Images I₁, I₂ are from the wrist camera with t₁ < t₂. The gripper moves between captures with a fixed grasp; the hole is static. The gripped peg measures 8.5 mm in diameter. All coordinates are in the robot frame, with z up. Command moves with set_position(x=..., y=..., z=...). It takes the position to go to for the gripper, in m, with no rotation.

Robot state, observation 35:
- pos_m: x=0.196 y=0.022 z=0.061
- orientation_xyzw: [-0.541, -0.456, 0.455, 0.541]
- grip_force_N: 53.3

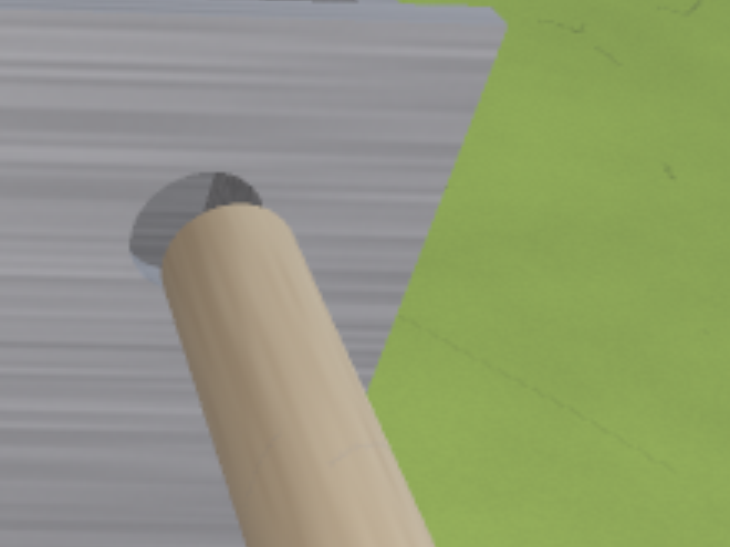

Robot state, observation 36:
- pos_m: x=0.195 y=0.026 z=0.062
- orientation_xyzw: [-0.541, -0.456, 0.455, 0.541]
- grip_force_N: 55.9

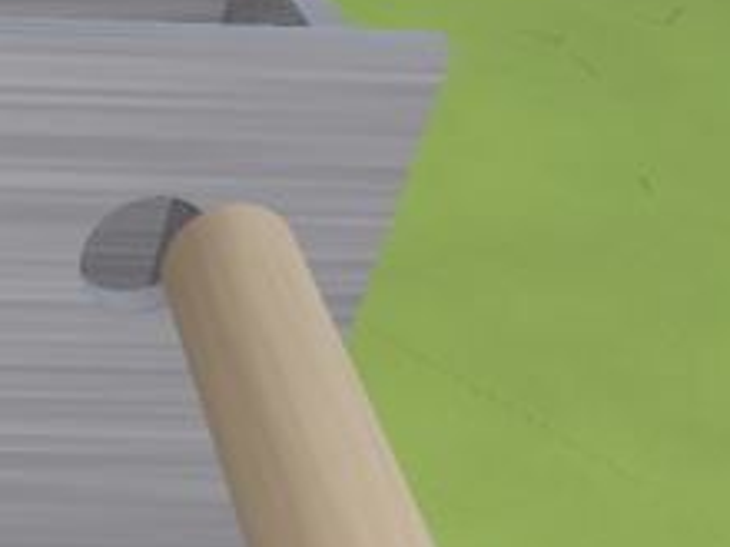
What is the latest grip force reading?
55.9 N

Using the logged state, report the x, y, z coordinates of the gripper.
x=0.195 y=0.026 z=0.062

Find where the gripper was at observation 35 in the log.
x=0.196 y=0.022 z=0.061

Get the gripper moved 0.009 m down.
set_position(x=0.195, y=0.026, z=0.053)
